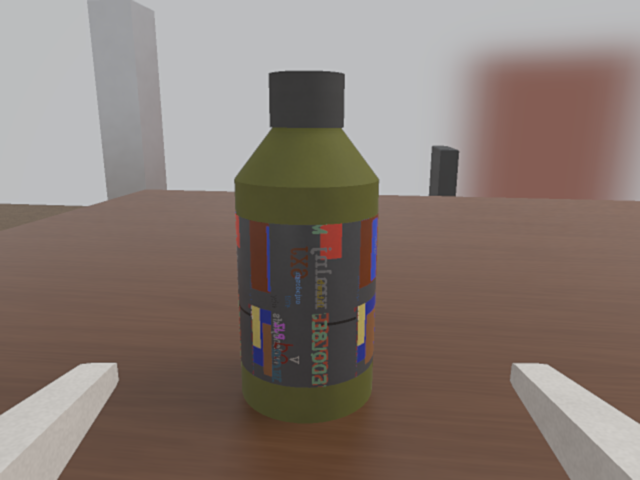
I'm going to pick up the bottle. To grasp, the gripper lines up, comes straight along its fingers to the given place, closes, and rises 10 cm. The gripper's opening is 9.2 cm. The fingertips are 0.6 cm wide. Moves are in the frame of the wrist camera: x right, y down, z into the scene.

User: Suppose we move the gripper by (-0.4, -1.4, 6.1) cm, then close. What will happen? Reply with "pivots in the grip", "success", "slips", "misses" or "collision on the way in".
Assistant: slips

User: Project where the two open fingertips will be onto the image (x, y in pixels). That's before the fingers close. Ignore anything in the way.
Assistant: (178, 285) and (432, 285)

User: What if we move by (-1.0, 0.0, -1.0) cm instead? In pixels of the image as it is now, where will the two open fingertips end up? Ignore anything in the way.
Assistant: (51, 384) and (482, 384)

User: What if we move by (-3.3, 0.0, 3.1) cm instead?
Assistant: (51, 342) and (359, 343)

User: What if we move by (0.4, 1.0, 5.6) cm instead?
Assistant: (196, 357) and (458, 357)

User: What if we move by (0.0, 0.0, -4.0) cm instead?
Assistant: (4, 445) and (616, 444)

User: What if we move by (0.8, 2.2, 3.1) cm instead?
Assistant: (188, 416) and (495, 416)

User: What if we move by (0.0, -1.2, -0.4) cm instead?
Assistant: (109, 324) and (518, 325)

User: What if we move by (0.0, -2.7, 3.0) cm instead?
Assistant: (160, 251) and (470, 252)
